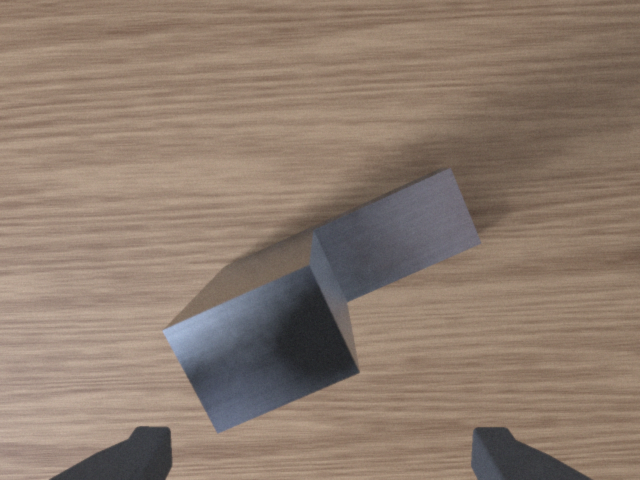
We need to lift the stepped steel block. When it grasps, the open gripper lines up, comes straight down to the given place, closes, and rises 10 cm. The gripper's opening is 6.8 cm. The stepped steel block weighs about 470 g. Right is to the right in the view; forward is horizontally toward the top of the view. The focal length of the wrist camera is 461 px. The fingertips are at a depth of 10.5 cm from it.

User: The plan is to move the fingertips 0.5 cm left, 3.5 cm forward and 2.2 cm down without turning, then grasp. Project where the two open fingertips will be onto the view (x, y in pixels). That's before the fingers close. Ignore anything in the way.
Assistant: [174, 276] and [433, 276]

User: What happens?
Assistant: It's held firmly, and lifts cleanly.

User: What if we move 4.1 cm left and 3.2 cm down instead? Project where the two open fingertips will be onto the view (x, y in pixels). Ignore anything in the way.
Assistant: [70, 380] and [298, 381]
